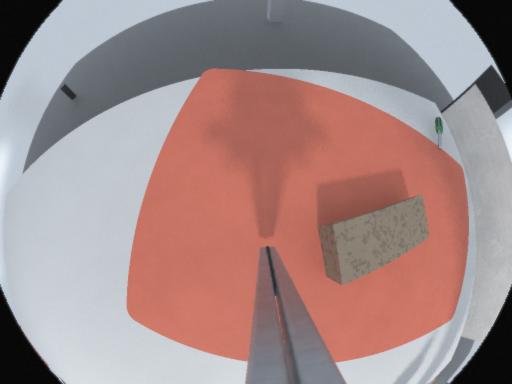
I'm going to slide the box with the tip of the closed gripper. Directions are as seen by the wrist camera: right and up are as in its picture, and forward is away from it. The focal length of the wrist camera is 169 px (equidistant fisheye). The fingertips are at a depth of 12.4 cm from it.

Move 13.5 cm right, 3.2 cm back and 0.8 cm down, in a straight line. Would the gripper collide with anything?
Yes.
